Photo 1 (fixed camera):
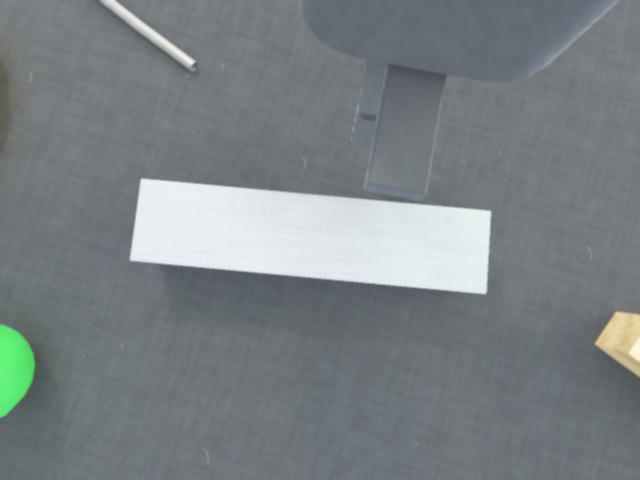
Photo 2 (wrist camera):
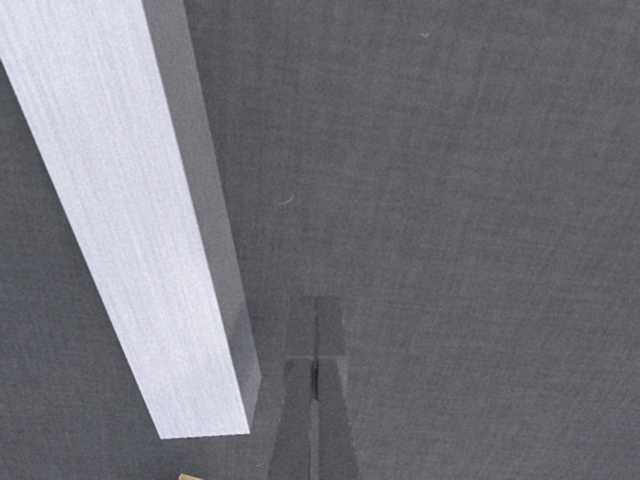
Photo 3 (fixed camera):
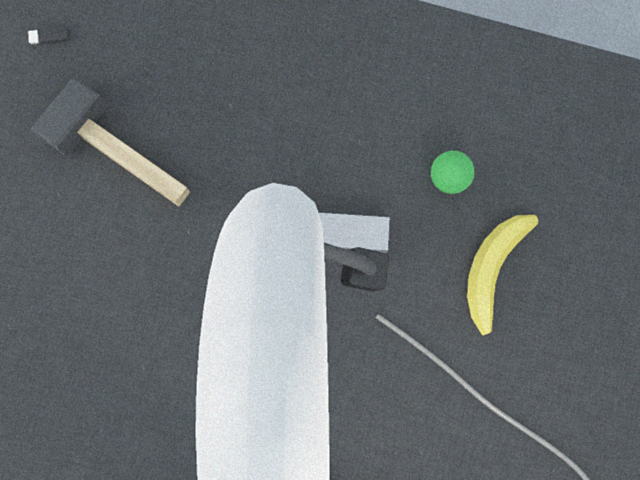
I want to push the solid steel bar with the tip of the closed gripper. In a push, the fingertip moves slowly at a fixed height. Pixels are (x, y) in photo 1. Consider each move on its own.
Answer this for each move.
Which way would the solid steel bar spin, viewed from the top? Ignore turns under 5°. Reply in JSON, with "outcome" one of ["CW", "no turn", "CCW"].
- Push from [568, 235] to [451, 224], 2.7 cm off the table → {"outcome": "no turn"}
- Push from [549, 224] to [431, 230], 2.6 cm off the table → {"outcome": "no turn"}
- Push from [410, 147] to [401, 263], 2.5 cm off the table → {"outcome": "CW"}
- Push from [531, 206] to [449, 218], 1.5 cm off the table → {"outcome": "no turn"}
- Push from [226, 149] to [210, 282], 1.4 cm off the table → {"outcome": "CCW"}
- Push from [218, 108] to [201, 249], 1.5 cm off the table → {"outcome": "CCW"}
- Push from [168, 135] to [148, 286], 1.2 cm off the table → {"outcome": "CCW"}
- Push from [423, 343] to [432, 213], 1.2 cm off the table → {"outcome": "CCW"}
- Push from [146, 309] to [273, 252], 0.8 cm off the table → {"outcome": "CW"}
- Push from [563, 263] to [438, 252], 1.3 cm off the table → {"outcome": "no turn"}
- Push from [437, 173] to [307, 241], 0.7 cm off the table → {"outcome": "CW"}
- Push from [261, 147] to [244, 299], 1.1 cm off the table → {"outcome": "CCW"}
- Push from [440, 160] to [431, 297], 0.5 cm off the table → {"outcome": "CW"}
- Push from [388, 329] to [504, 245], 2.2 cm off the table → {"outcome": "CCW"}
